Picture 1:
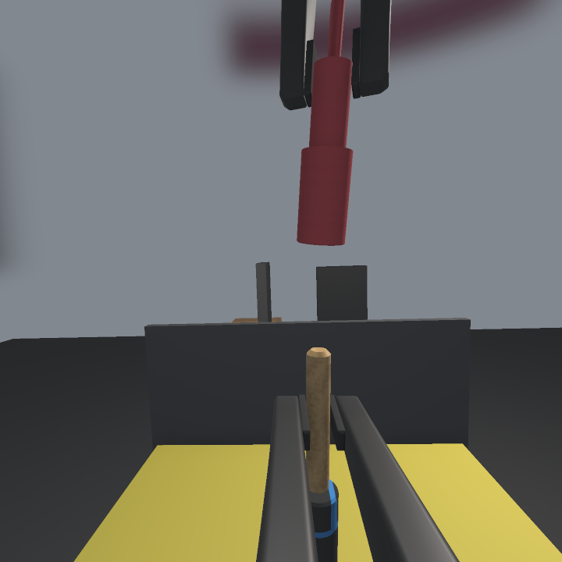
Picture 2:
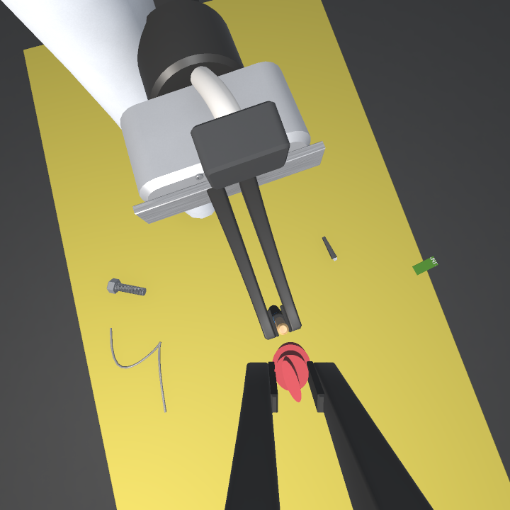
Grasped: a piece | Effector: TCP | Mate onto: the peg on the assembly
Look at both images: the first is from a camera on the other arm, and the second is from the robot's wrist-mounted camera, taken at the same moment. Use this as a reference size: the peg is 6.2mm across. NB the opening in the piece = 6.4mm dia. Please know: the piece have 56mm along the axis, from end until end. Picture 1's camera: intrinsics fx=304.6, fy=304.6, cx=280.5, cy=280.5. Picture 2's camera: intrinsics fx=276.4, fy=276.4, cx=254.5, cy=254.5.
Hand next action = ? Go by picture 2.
Tilt the piece's back end 5.2° to the right and 7.6° toward the bottom of the picture, pivoting on its leading end. Move the piece 1.6 mm to the left and 8.4 mm toward the top of the picture. Then slide it straight on.
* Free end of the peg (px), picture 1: (318, 349)
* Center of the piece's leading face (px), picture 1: (320, 242)
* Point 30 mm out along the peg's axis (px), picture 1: (319, 230)
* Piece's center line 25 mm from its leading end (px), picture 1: (327, 144)
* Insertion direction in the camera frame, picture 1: [0.00, 1.00, 0.08]
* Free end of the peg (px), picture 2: (283, 329)
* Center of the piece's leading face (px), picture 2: (291, 358)
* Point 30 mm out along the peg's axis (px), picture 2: (287, 338)
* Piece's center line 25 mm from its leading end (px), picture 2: (291, 365)
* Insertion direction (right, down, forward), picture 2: [0.03, 0.13, 0.99]
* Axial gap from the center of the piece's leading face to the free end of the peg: 27.4 mm
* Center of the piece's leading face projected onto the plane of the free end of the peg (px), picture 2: (286, 345)
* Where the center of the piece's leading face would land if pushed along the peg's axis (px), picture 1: (319, 340)

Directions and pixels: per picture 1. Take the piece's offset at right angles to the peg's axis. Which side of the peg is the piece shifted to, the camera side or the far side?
The far side, 8.5 mm.

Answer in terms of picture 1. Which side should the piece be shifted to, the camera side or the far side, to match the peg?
The camera side, 8.5 mm.

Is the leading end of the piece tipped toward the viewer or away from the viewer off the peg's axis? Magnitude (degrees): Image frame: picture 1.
8.6° away

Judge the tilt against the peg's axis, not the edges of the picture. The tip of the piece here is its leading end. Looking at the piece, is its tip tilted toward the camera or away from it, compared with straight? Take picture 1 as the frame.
away
